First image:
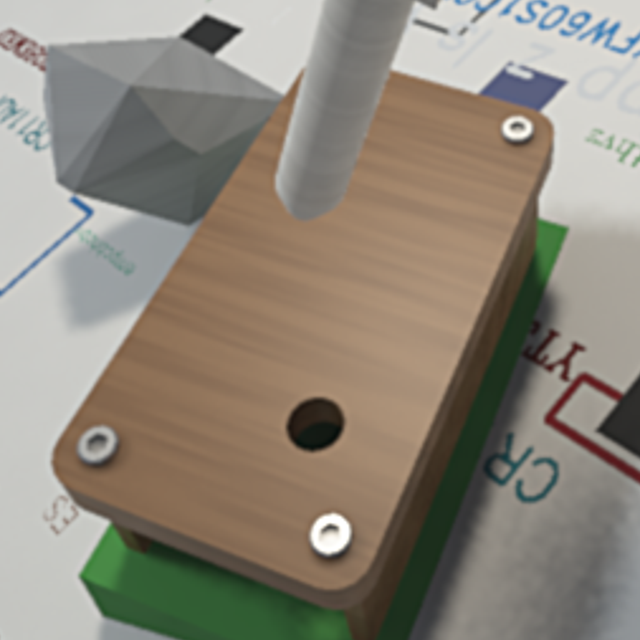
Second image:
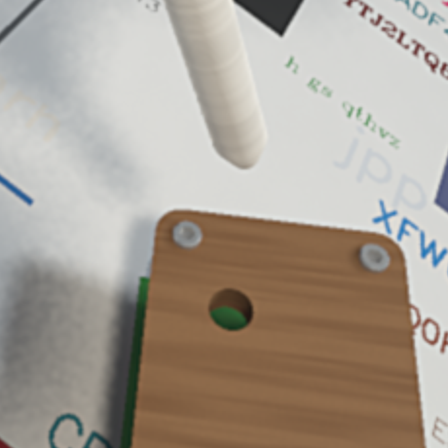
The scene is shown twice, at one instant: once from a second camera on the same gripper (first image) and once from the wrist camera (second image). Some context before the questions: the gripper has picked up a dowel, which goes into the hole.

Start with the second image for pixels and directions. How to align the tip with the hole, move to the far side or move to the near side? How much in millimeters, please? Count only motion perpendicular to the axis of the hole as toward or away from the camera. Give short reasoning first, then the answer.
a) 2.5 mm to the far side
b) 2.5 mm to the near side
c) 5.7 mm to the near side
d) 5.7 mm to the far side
The second image: tip at (245, 157), hole at (231, 309)
The first image: tip at (304, 205), hole at (315, 424)
Let g be the gap along the axis, d the offset away from the second image's camera, and s the offset to the right in the second image
s ≈ -3.0 mm
In the second image it looks 17.5 mm out along the axis: 0.44 g + 0.9 d + 0.02 s = 17.5
In the first image it looks 19.7 mm out along the axis: 0.45 g - 0.58 d + 0.68 s = 19.7
Solving: g = 45.1 mm, d = -2.5 mm
Final answer: a
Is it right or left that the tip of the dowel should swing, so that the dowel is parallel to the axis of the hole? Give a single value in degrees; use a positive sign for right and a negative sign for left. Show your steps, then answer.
Tip at (245, 157)
20 mm back along its center line: (212, 50)
If it were straight, that would be at (269, 48)
The difference has a component of 54.8 px left
At about 9.63 px/mm, that's 54.8 / 9.63 = 5.7 mm
Its back end leans asin(5.7 / 20) = 17° that way, so its tip points right
Final answer: -17
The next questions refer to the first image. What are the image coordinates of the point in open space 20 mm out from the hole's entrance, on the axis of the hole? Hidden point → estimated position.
(295, 343)
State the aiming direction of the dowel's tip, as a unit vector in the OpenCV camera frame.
[-0.28, 0.58, 0.76]
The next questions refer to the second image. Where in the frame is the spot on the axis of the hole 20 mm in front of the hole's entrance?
(247, 248)
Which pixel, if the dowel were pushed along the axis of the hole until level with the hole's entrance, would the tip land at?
(209, 318)
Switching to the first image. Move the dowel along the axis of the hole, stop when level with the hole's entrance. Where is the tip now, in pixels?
(347, 418)
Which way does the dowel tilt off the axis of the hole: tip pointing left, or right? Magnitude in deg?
14 degrees left
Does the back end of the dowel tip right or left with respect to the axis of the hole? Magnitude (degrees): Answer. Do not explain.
14 degrees right
